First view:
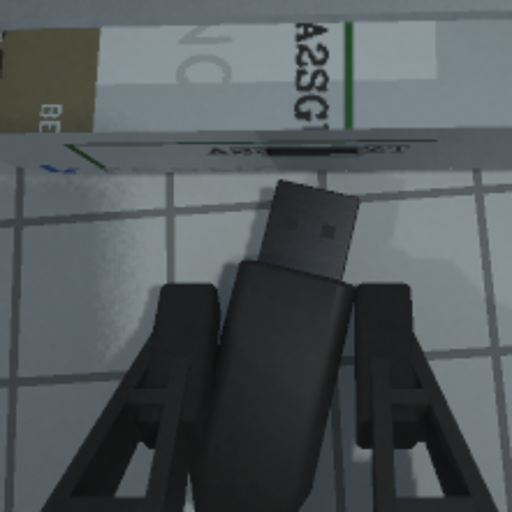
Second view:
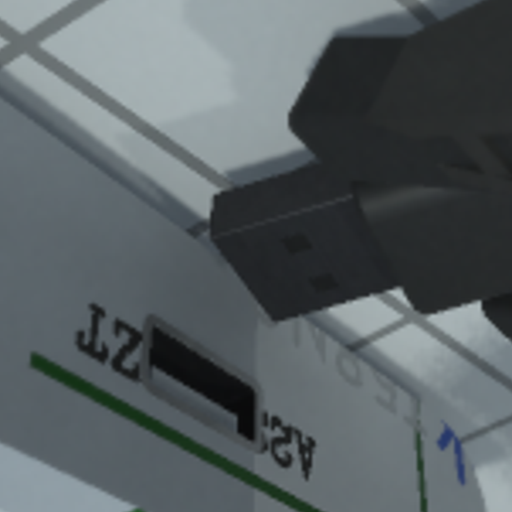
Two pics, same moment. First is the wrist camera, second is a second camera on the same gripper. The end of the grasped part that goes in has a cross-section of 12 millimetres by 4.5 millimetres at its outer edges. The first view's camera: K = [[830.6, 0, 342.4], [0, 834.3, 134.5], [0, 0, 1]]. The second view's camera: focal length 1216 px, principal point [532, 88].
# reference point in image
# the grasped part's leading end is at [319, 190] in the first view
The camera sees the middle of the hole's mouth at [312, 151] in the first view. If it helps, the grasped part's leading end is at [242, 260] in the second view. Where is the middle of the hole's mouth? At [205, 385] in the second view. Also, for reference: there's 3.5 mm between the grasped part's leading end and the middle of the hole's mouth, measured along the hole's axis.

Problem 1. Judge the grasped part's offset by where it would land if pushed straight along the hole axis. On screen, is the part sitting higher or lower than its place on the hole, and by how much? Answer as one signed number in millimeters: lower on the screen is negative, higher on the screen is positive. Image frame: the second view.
+7.5 mm
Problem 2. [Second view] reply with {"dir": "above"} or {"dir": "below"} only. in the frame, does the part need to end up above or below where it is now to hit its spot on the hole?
{"dir": "below"}
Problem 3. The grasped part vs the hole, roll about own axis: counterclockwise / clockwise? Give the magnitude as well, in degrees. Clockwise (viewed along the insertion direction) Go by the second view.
3 deg clockwise
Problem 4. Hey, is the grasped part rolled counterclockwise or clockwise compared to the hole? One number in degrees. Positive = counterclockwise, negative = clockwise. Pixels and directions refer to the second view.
-3
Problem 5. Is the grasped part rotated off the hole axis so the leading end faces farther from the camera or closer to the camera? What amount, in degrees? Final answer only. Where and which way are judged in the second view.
10 deg closer
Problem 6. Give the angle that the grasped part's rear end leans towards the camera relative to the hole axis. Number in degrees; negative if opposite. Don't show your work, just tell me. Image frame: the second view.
-10
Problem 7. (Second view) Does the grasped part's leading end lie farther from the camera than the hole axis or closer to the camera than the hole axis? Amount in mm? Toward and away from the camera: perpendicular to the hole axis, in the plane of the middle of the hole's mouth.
6.1 mm farther
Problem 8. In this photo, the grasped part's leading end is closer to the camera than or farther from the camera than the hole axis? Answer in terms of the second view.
Farther
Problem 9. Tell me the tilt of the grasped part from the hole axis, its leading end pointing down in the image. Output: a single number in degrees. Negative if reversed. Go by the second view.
-8
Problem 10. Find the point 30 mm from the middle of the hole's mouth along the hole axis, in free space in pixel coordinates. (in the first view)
[310, 387]
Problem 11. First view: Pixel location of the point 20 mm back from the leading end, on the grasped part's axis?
[285, 330]
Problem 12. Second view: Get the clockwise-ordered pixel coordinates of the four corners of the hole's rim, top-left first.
[151, 323], [256, 389], [255, 444], [146, 381]
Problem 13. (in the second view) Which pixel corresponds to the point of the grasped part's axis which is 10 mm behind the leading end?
[361, 226]
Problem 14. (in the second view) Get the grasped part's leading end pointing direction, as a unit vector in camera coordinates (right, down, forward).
[-0.95, 0.28, 0.09]
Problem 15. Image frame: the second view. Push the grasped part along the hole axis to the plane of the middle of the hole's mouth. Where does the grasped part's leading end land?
[207, 277]
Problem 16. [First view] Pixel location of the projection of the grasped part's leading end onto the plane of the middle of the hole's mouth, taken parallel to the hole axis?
[319, 166]
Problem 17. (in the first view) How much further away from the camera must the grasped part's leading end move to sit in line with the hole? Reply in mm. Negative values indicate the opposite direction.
-9.6
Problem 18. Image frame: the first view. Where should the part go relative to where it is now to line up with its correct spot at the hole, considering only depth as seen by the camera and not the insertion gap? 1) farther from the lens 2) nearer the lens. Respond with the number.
2
